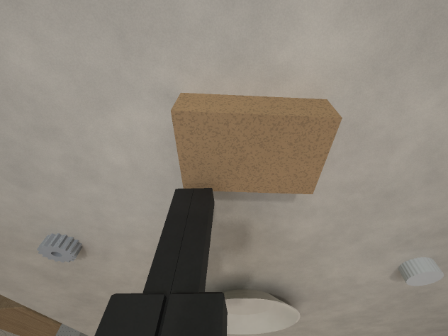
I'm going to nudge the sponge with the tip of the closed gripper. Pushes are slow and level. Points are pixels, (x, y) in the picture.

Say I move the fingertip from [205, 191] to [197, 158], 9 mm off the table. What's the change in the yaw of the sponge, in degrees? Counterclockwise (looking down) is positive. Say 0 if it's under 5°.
-19

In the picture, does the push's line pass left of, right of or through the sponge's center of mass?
Left of it

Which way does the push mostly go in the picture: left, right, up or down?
up
